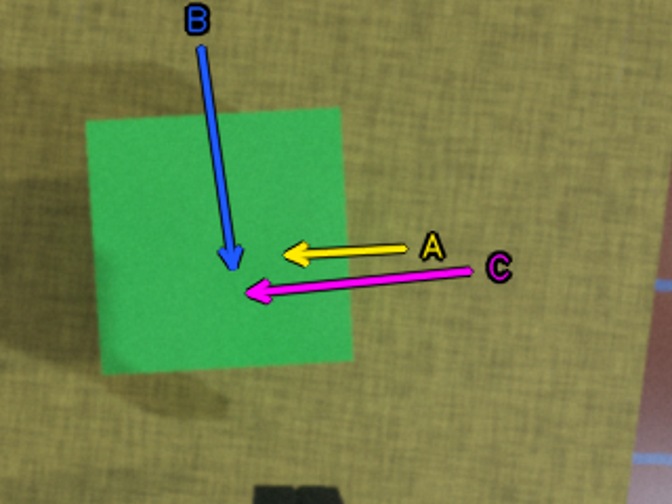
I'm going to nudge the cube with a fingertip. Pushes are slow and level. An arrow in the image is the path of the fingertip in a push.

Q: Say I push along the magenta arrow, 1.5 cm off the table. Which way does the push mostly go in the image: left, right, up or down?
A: left

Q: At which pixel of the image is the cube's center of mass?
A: [227, 249]

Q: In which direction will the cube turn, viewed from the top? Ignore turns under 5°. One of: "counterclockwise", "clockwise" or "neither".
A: clockwise
